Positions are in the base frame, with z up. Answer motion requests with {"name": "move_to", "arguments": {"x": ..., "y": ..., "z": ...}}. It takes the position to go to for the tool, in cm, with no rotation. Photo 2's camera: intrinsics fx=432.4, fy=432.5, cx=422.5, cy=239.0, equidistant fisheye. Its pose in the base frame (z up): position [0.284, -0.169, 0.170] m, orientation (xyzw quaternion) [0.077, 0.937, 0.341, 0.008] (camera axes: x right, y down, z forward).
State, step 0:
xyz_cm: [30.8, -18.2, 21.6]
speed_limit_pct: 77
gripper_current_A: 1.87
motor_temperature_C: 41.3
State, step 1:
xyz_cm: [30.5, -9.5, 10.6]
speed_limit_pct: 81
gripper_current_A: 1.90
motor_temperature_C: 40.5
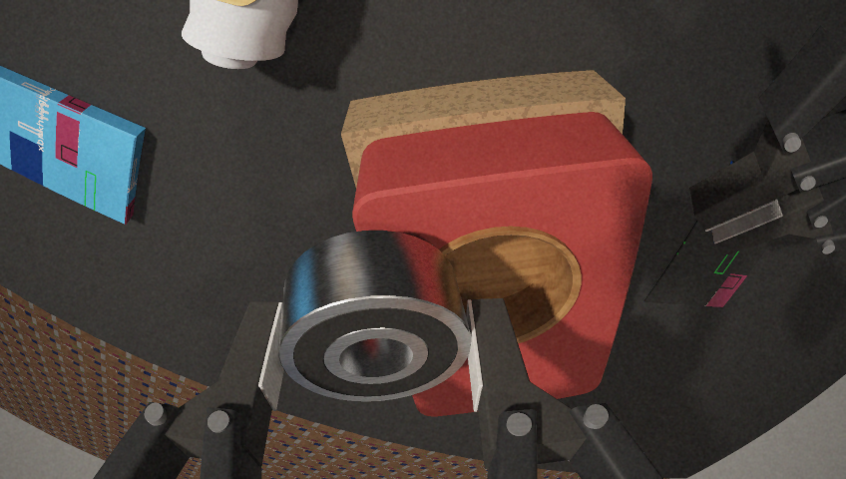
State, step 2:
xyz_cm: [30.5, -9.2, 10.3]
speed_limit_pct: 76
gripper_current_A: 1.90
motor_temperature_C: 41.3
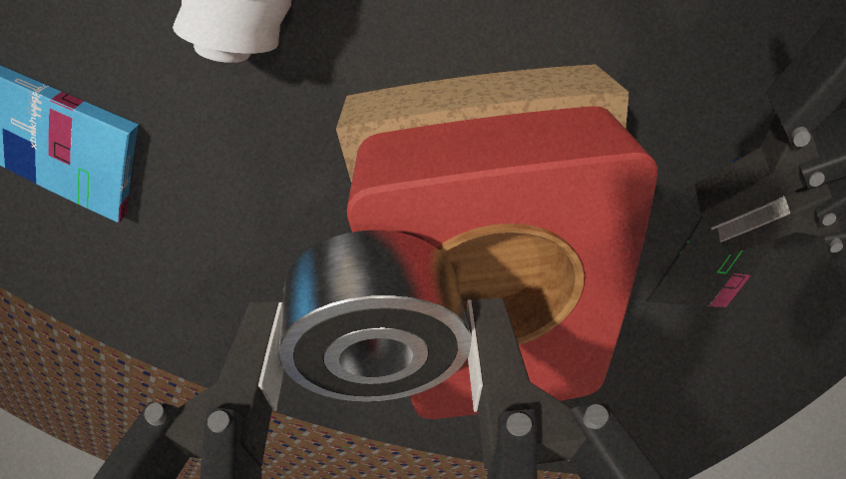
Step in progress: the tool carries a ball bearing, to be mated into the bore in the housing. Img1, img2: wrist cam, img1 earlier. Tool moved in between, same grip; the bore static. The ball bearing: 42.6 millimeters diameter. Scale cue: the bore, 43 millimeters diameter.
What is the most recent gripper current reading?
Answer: 1.90 A

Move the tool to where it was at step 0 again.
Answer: {"name": "move_to", "arguments": {"x": 30.8, "y": -18.2, "z": 21.6}}
